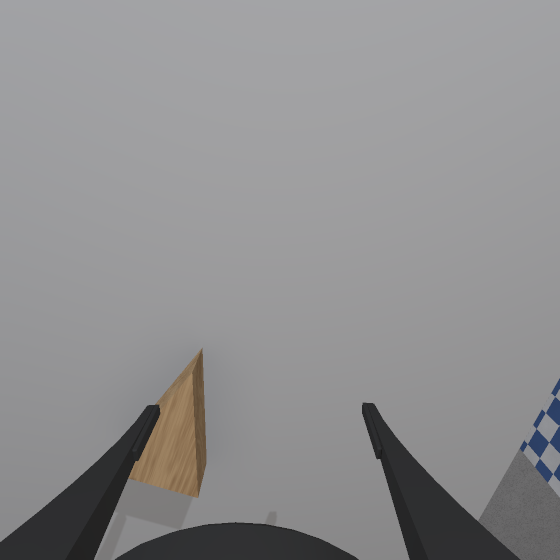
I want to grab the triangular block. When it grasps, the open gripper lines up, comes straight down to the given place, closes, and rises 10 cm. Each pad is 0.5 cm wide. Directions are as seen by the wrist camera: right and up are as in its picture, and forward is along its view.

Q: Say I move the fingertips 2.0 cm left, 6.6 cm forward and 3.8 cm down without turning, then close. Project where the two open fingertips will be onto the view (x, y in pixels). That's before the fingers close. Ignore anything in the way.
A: [161, 435] and [306, 434]

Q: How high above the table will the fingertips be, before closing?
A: 1.4 cm

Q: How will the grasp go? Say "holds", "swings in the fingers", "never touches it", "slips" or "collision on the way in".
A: collision on the way in

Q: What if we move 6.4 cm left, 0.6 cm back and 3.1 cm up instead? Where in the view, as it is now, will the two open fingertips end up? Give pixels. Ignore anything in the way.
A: [3, 340] and [211, 338]

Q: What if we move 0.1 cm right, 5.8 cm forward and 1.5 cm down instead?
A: [192, 401] and [342, 400]
